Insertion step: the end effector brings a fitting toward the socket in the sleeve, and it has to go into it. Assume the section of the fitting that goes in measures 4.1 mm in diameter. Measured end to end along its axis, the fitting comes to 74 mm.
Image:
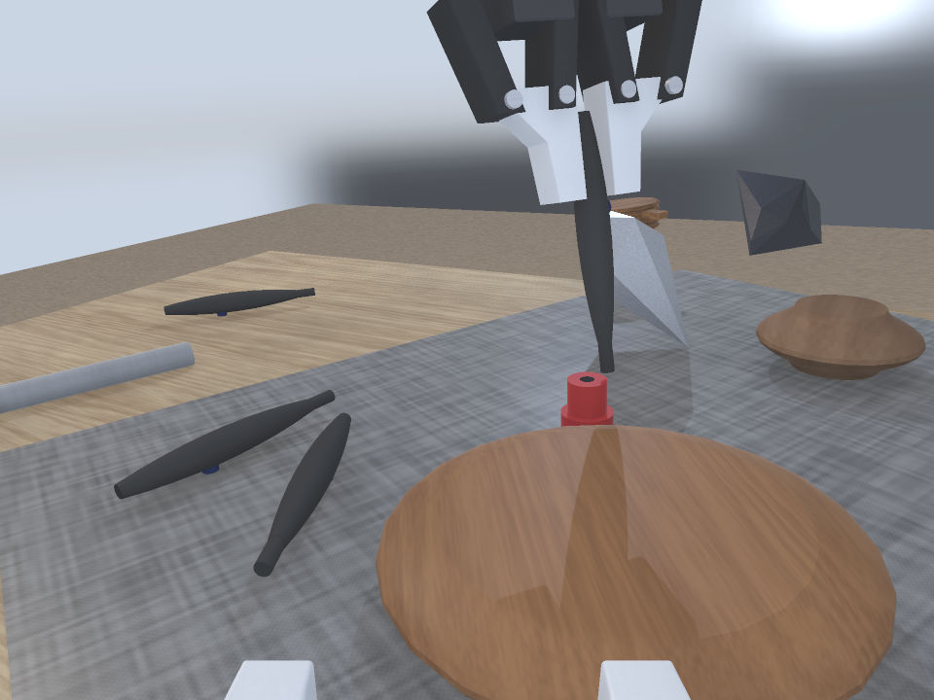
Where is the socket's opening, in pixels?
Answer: [587, 379]
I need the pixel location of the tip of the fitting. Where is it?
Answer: [607, 371]
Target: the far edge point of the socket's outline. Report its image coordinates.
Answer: [587, 376]
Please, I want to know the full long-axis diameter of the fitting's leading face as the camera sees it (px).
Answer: 14
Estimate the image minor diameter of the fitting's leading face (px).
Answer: 3
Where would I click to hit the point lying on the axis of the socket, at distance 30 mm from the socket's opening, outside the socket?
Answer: [587, 281]
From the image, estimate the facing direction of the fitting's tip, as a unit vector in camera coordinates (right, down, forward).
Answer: [0.14, 0.97, 0.18]
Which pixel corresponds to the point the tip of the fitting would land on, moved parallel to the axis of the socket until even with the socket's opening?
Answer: [607, 378]
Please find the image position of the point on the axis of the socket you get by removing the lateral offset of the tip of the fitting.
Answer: [587, 372]
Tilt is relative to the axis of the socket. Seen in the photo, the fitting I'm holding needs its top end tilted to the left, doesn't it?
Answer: No
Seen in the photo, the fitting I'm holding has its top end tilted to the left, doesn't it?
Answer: Yes
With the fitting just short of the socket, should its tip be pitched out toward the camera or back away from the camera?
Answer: Back away from the camera
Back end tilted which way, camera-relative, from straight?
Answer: Away from the camera.
